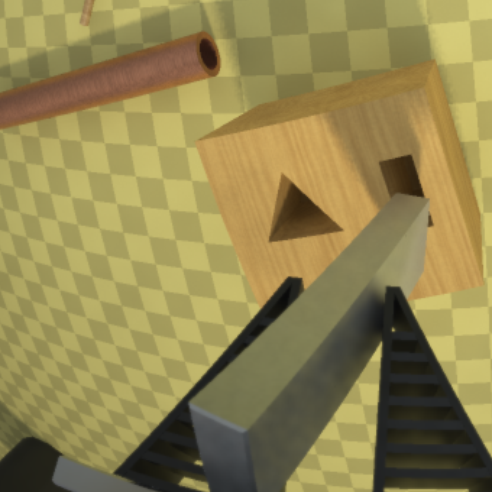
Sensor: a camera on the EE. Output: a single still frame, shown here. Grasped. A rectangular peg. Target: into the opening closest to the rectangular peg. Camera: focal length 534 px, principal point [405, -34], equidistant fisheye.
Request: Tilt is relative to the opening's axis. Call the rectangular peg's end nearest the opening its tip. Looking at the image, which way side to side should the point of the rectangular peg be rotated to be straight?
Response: Left
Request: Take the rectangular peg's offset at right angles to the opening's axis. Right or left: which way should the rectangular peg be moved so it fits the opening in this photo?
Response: left
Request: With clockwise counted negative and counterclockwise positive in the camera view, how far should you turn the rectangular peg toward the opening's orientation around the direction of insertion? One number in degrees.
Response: +20°
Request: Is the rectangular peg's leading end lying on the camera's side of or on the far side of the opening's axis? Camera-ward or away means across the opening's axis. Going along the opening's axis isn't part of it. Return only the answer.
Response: far side
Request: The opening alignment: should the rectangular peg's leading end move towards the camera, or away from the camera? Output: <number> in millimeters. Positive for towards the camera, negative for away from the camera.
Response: +6
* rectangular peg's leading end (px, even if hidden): [410, 232]
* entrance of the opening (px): [406, 194]
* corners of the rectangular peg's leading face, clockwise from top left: [398, 194], [428, 199], [422, 268], [393, 262]
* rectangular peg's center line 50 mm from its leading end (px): [322, 350]
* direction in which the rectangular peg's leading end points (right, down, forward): [0.30, 0.03, 0.95]
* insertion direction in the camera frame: [0.11, 0.03, 0.99]
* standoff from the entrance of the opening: 9 mm
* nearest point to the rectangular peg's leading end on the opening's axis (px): [402, 208]
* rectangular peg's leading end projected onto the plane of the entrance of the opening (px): [414, 217]
